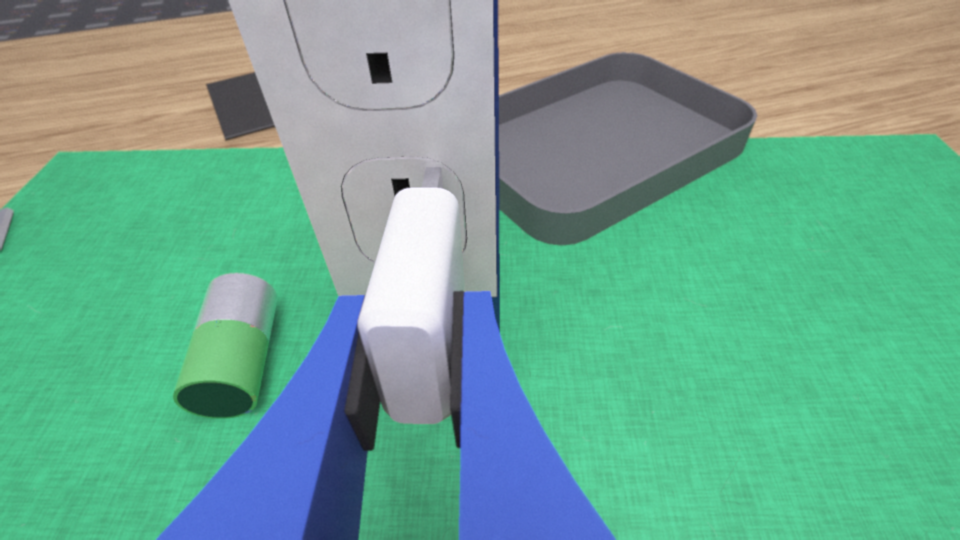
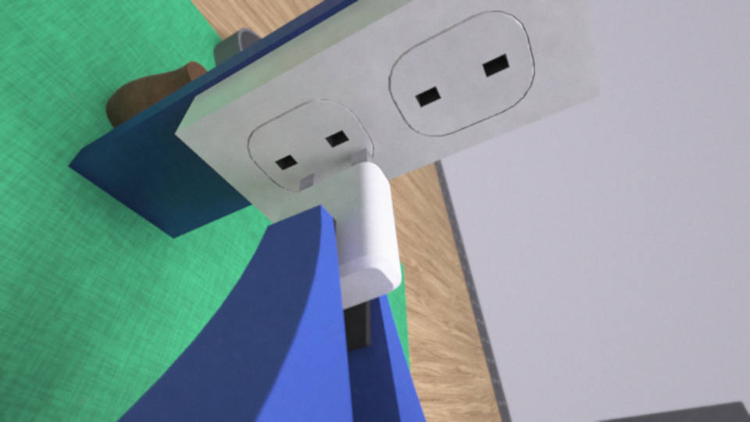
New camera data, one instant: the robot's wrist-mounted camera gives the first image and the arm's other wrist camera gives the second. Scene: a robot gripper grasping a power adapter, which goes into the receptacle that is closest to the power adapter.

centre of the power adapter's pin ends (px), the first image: x=438, y=209
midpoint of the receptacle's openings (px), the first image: x=407, y=219
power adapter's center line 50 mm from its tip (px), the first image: x=414, y=347
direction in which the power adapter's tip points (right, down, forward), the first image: [0.04, -0.69, 0.73]
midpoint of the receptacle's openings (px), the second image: x=311, y=151
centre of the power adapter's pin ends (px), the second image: x=335, y=167
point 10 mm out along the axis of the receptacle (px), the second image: x=308, y=169
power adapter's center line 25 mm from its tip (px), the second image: x=333, y=212
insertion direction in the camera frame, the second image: [-0.02, -0.74, 0.68]
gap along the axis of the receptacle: 1.2 mm
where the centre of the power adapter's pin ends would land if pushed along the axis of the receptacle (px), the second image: x=335, y=165
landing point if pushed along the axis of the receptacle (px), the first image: x=438, y=206

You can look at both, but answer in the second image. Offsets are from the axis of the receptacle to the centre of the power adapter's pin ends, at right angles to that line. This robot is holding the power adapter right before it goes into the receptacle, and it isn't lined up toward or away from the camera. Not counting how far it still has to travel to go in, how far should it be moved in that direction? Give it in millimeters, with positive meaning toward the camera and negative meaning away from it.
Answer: +4.9 mm

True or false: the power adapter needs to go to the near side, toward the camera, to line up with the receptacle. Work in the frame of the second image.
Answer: True

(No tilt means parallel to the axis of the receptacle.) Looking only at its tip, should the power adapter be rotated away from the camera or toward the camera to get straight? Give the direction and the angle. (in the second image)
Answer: Toward the camera, 5°

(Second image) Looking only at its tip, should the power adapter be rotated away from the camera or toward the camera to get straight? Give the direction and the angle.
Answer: Toward the camera, 5°

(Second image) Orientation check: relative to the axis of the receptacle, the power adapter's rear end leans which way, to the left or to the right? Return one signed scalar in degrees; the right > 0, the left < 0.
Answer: 1

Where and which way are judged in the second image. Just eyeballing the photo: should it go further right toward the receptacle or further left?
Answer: It should go further left.

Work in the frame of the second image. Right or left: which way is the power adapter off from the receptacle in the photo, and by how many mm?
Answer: Right, 9.3 mm
